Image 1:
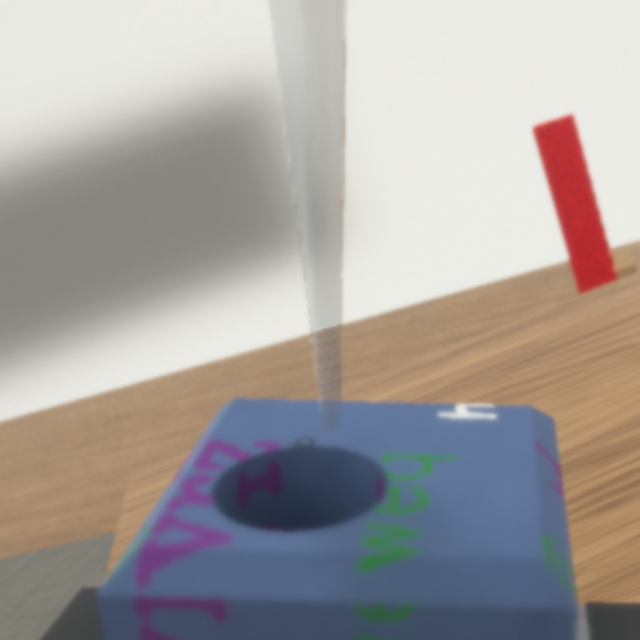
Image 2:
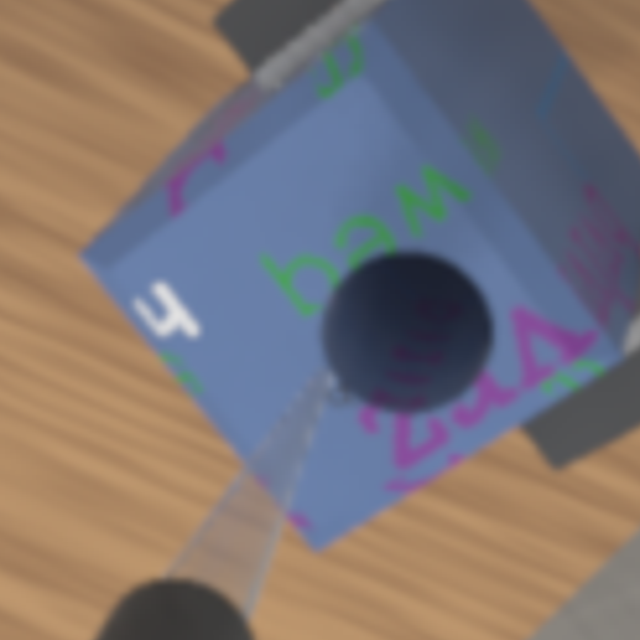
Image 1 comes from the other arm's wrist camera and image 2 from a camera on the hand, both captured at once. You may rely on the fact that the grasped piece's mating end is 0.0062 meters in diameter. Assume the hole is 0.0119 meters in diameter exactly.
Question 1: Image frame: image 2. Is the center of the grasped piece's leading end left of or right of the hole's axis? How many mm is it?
left, 3.8 mm
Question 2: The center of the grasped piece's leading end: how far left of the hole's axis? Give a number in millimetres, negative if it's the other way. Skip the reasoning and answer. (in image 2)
3.8
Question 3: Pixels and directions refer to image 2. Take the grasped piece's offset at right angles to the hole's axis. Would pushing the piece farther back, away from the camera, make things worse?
Yes
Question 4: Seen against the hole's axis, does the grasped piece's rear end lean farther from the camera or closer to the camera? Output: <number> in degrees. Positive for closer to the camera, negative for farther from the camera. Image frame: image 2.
0
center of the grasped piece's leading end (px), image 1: (331, 426)
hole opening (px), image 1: (301, 485)
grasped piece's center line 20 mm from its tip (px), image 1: (315, 146)
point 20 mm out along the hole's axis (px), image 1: (279, 190)
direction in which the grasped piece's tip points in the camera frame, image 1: [-0.02, 0.90, 0.43]
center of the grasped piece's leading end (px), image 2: (323, 377)
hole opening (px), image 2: (406, 334)
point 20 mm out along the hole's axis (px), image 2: (356, 441)
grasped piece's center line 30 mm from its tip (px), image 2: (229, 553)
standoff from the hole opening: 1.6 mm
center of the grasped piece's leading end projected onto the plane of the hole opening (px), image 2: (327, 369)
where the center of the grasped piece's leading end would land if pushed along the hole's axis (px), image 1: (332, 446)
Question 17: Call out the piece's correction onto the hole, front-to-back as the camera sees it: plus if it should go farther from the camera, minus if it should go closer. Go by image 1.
-5.6 mm
